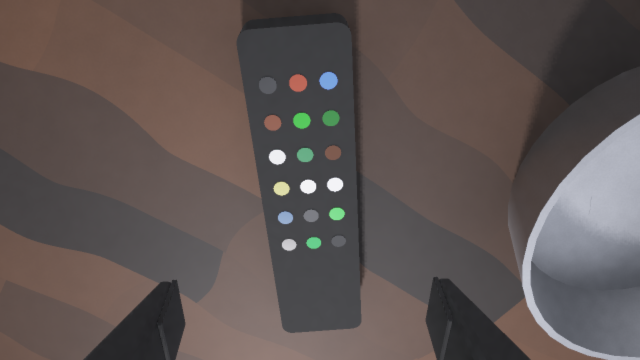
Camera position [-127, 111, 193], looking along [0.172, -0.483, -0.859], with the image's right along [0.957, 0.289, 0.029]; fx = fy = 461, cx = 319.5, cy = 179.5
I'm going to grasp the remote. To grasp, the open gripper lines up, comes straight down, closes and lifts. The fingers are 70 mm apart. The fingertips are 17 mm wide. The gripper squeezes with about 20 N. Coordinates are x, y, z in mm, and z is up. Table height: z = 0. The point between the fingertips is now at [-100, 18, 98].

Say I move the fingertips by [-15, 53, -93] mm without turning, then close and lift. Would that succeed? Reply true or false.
true

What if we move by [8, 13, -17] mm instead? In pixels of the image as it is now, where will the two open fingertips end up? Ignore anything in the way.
[229, 234] and [459, 232]

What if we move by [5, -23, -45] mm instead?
[213, 260] and [392, 258]

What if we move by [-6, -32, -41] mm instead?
[178, 278] and [358, 276]

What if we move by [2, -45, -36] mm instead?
[192, 314] and [368, 311]

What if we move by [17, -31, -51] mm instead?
[241, 272] and [408, 270]

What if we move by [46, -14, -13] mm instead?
[321, 329] and [527, 326]

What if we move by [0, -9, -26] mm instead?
[195, 264] and [400, 262]
